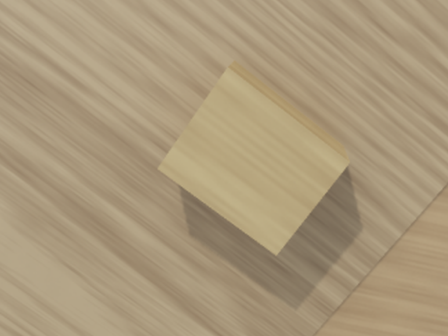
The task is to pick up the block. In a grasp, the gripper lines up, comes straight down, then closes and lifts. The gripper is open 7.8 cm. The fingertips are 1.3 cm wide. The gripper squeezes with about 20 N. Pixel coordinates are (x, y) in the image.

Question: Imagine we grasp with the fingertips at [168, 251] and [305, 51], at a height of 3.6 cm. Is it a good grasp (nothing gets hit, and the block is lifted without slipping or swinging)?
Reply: No
